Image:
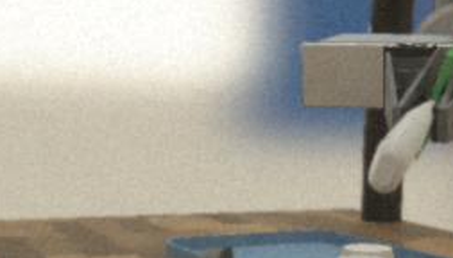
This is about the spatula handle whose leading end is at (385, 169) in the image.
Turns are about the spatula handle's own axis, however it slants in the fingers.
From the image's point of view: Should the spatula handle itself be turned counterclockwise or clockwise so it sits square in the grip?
Counterclockwise

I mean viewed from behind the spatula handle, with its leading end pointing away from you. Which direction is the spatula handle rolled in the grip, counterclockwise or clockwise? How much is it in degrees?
Counterclockwise, 19°

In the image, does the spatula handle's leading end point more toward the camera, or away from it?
Toward

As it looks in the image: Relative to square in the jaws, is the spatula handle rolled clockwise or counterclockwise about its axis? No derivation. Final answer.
Clockwise
